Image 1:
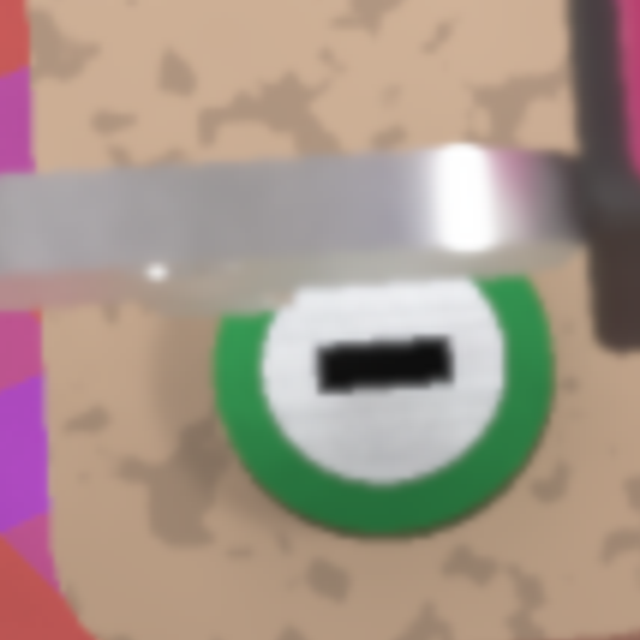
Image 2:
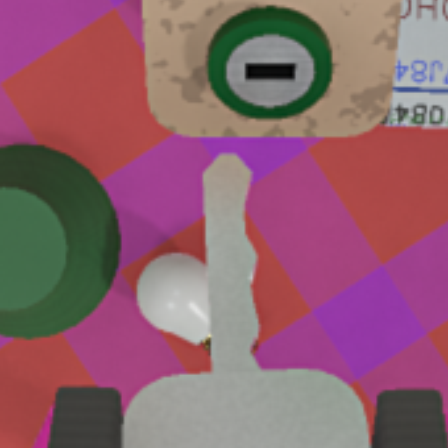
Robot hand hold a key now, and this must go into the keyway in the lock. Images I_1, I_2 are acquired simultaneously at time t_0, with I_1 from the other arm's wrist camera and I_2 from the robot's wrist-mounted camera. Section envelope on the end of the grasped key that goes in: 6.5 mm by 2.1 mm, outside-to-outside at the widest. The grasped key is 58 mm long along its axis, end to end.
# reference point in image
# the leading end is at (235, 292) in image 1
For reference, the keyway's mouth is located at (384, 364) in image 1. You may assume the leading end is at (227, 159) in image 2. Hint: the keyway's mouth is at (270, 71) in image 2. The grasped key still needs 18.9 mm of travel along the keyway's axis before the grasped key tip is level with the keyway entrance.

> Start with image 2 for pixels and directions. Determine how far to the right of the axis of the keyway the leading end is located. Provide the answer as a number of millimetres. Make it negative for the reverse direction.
-6
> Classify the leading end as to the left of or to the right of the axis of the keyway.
Left
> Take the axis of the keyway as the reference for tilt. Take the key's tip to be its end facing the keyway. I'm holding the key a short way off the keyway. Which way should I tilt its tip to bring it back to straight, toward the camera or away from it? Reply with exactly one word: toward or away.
away
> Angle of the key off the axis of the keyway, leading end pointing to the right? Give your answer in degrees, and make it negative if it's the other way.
-2.7
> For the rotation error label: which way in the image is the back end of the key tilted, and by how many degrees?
Right, 2.7°
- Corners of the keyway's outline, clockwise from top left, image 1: (313, 344), (451, 333), (455, 385), (316, 396)
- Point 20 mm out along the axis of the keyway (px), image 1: (360, 280)
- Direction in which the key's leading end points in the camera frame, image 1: [-0.20, 0.05, 0.98]
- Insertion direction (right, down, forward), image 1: [-0.13, 0.23, 0.97]
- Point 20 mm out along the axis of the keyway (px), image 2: (273, 165)
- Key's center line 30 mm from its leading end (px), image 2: (240, 367)
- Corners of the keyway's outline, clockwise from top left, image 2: (244, 63), (296, 63), (295, 79), (244, 79)
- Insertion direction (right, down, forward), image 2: [-0.02, -0.65, 0.76]
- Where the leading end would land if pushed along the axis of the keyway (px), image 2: (228, 70)
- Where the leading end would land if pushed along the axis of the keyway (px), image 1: (270, 371)
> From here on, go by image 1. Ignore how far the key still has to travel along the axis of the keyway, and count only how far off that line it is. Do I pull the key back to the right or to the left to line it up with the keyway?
right
